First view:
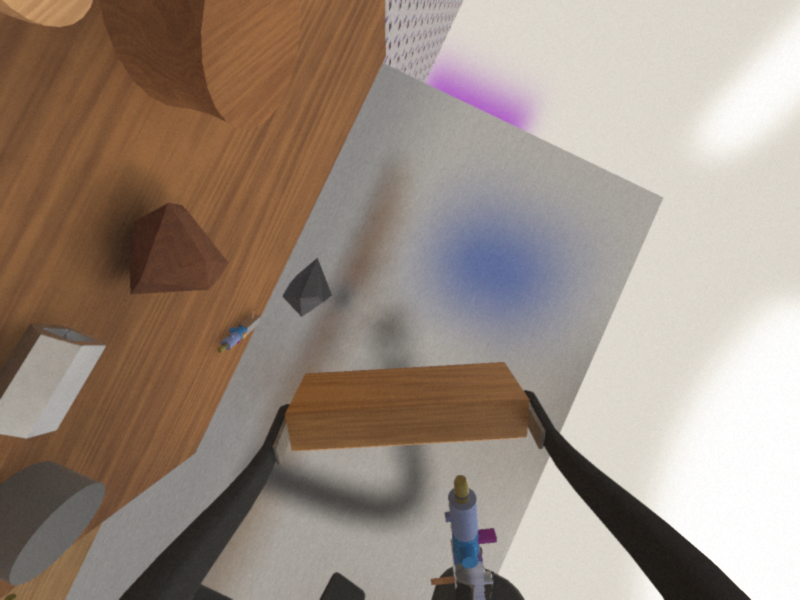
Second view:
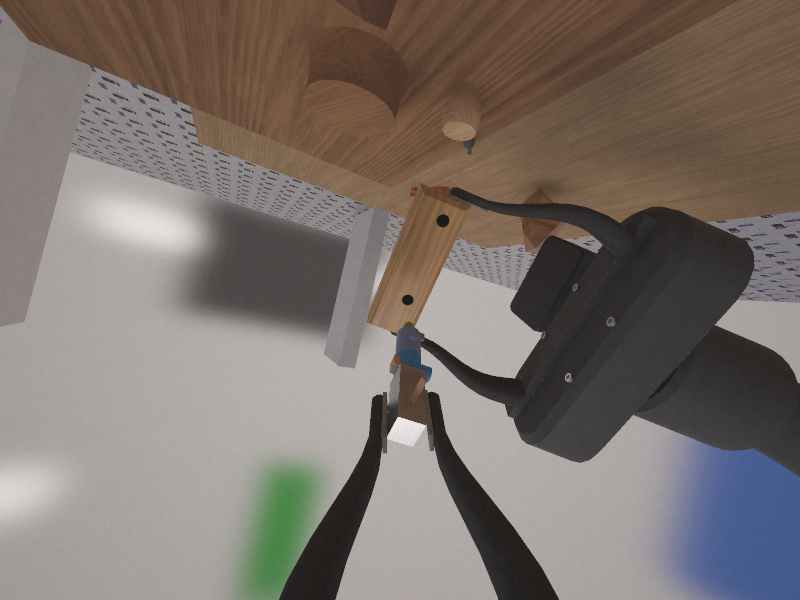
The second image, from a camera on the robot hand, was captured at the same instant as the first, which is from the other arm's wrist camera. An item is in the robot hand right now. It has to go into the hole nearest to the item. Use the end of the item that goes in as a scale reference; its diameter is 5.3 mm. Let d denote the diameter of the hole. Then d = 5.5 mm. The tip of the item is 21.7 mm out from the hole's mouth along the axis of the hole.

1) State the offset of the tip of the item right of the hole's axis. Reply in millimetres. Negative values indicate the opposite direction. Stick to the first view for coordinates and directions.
2
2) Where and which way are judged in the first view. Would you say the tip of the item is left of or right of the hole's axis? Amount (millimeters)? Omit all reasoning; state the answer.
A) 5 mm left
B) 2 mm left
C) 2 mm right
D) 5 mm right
C
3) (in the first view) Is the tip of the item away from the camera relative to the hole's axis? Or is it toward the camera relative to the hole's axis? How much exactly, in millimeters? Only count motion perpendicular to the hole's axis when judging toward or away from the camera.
1 mm toward
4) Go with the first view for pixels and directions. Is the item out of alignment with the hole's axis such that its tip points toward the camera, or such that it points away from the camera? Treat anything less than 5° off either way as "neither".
neither
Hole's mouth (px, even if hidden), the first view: (453, 427)
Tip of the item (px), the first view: (460, 479)
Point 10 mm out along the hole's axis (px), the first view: (454, 450)
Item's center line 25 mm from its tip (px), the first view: (464, 529)
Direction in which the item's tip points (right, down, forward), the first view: [-0.12, -0.94, -0.31]
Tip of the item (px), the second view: (409, 325)
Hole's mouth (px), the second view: (407, 300)
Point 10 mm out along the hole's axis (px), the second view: (408, 309)
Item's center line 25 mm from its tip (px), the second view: (407, 359)
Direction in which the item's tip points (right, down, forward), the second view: [0.04, -0.47, 0.88]
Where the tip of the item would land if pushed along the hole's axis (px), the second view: (408, 304)
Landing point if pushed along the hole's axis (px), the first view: (460, 428)
